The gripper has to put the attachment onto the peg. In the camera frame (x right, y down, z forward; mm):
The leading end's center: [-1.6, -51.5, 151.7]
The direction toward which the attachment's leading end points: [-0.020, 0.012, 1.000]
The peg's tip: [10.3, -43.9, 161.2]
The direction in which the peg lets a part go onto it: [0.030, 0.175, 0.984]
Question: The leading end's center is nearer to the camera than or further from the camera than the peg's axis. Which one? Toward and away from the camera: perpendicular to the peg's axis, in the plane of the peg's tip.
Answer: Further
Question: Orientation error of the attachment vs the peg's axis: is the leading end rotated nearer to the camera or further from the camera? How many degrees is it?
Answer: Further, 9 degrees
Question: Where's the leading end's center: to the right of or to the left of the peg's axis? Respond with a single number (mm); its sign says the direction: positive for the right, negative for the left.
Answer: -12
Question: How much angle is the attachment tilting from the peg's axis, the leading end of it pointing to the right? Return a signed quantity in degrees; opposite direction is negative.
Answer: -3
